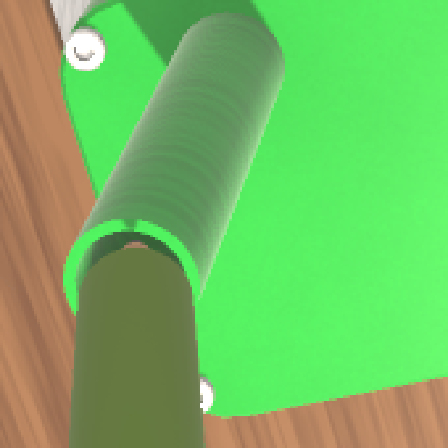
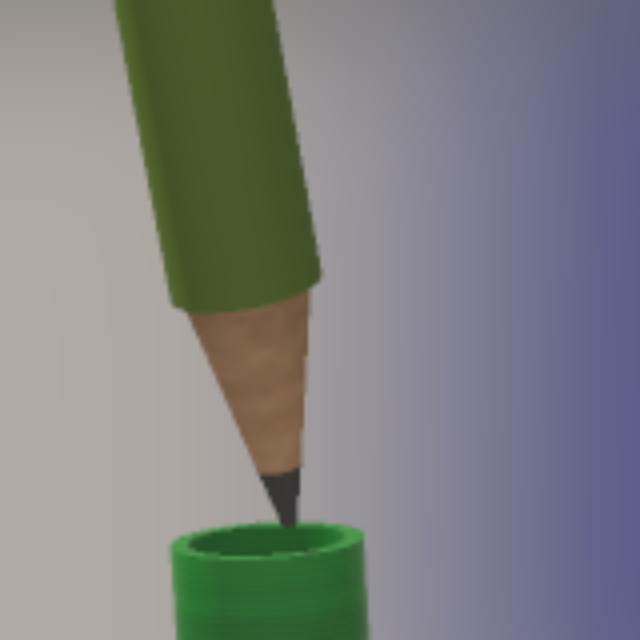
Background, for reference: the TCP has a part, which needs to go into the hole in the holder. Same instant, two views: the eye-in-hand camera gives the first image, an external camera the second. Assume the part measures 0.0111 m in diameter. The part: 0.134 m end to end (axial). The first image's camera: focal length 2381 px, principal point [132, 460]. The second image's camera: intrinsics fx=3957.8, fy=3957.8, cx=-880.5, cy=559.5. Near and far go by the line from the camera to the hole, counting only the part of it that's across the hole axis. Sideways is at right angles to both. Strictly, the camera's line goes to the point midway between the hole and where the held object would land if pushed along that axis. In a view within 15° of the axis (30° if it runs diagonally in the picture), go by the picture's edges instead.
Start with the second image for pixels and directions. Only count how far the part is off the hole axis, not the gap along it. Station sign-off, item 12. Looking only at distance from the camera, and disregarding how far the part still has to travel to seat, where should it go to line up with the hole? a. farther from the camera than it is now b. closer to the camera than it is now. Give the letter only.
a
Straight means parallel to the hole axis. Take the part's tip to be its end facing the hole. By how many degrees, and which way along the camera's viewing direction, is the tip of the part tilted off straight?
9° away from the camera
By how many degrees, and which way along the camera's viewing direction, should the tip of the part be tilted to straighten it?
9° toward the camera
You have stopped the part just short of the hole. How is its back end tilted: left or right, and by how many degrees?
Left, 6°
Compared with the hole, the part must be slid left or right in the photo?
Left
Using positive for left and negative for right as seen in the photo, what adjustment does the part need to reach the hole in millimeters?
+2 mm
